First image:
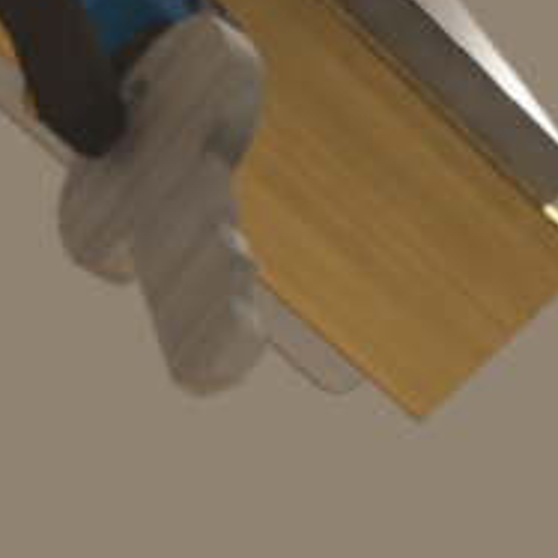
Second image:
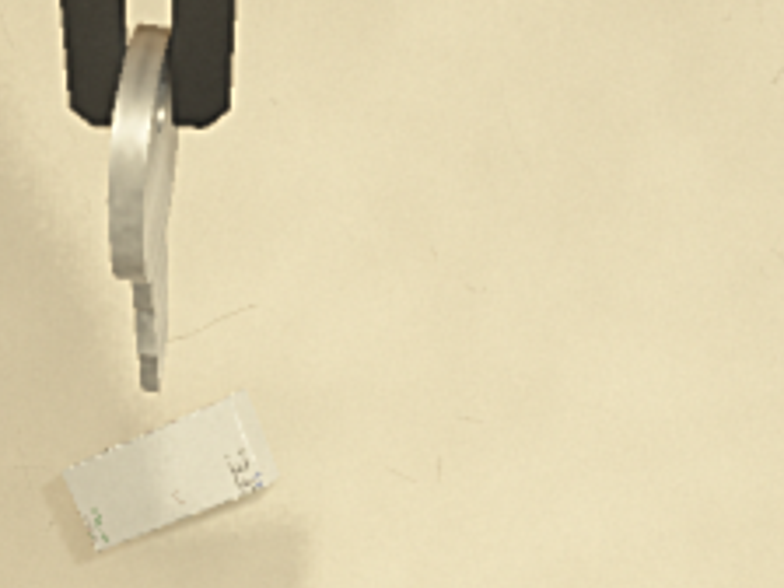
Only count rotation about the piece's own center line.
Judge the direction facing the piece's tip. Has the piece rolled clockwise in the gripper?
no
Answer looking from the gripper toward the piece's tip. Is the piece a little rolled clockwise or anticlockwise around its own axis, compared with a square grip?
clockwise
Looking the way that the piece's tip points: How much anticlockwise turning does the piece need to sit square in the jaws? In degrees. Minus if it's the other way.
9
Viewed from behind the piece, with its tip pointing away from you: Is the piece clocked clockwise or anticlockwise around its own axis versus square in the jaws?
clockwise
